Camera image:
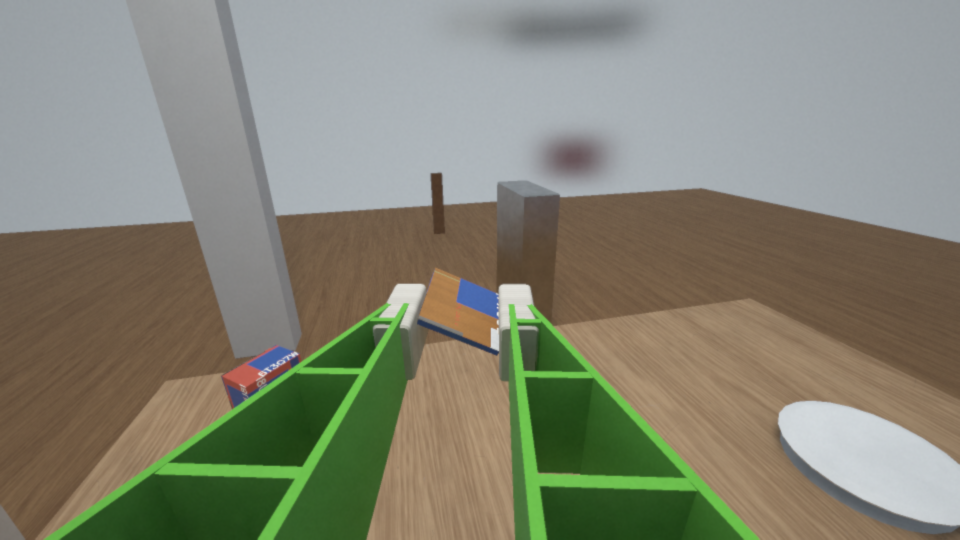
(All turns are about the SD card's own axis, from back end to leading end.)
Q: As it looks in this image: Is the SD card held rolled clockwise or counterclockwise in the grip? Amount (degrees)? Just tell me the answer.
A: Clockwise, 25°

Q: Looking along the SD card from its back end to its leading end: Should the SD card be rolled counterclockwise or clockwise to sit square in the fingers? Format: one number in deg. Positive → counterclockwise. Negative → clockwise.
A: 25
